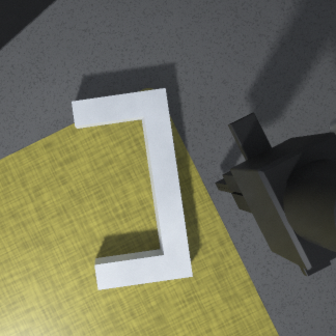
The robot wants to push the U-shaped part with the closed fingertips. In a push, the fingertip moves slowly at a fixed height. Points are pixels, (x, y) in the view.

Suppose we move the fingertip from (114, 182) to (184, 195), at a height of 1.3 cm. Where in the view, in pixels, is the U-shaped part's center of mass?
(145, 185)

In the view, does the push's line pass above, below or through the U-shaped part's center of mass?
Through it

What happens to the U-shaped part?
It slides along with almost no turn.
